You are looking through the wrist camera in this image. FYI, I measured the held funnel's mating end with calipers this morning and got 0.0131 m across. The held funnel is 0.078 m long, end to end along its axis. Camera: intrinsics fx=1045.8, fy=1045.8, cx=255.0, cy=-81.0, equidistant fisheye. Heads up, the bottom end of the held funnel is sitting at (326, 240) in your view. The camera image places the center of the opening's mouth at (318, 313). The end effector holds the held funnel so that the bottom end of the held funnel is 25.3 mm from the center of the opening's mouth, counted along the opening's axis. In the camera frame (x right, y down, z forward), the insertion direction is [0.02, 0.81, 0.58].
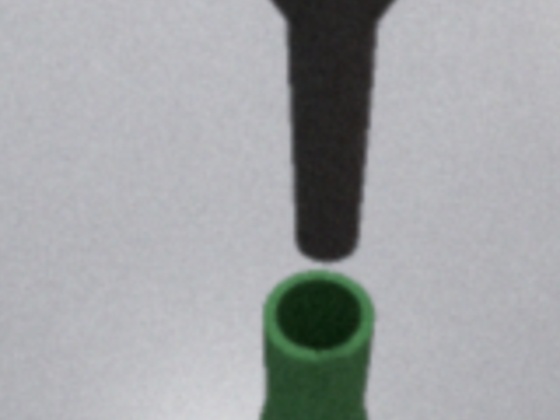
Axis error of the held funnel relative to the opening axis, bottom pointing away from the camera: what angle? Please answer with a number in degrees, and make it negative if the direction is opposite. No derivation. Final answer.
-8
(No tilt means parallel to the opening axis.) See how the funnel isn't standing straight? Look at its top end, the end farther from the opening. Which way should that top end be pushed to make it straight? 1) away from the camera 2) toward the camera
2
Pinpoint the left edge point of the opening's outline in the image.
(274, 312)
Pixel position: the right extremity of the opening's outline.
(362, 315)
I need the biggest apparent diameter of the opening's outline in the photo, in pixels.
88
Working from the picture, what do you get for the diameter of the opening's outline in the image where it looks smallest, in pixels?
72
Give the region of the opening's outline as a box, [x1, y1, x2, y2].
[274, 278, 362, 350]
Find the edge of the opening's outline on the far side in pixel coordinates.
(320, 278)
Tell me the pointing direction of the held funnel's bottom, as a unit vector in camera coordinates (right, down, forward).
[0.02, 0.89, 0.47]
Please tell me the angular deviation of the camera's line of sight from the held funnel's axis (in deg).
45
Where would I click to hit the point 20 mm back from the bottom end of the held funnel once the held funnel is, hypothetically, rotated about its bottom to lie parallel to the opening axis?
(330, 160)
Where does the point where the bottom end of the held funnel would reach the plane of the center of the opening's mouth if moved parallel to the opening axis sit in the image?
(323, 322)
